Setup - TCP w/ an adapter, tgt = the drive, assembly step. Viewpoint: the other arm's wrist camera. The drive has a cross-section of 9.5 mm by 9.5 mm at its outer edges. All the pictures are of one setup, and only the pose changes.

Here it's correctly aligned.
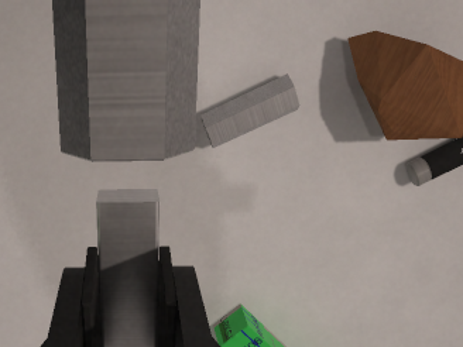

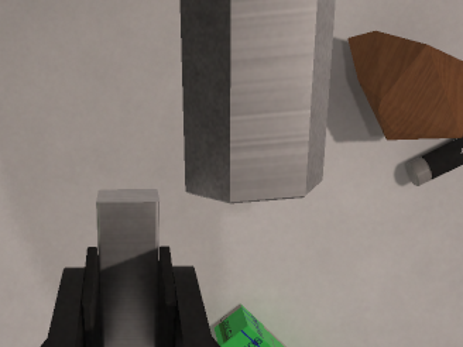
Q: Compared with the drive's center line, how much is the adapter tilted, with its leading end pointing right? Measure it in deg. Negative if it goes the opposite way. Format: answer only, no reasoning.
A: 4
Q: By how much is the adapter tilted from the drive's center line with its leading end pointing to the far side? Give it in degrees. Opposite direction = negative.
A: 1
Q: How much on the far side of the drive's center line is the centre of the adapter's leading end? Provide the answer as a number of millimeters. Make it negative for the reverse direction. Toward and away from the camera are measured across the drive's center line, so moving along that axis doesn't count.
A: -1.5
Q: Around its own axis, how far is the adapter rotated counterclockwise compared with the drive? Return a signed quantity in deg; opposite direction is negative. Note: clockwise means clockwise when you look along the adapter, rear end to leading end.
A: 1
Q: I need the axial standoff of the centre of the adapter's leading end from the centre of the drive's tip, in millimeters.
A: 1.5
